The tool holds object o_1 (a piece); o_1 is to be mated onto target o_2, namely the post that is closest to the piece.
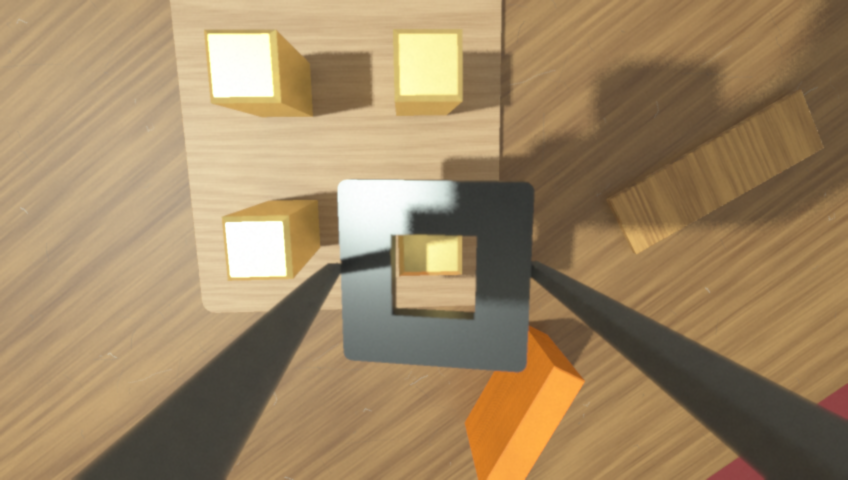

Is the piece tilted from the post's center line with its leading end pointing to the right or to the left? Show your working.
Leading end at [435, 271]
10 mm back along its center line: [431, 279]
If it were straight, that would be at [438, 279]
The difference has a component of 6.9 px to the left
At about 3.43 px/mm, that's 6.9 / 3.43 = 2.0 mm
Its tail end leans asin(2.0 / 10) = 12° that way, so its leading end points to the right
Answer: Right
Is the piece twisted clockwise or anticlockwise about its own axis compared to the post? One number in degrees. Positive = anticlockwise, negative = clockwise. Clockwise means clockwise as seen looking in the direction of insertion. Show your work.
Across its leading end, its midline runs from [348, 267] to [528, 274]
Matched to the post, that would run from [348, 268] to [528, 273]
So it's rolled about 1° clockwise
Answer: -1
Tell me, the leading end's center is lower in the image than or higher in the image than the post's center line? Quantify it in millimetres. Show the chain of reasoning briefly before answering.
Leading end at [435, 271], post at [430, 245]
Gap along the axis ≈ 20.9 mm
Pushed straight on, it lands at [431, 256]
Its miss has a component of 11.1 px toward the bottom of the picture
Scale that way ≈ 2.75 px/mm
Offset = 11.1 / 2.75 = 4.0 mm
Answer: 4.0 mm lower
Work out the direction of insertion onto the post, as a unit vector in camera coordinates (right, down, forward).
[-0.05, -0.18, 0.98]
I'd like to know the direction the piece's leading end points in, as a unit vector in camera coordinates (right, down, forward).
[0.15, -0.19, 0.97]
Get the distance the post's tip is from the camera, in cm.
16.3 cm
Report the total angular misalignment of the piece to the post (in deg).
12
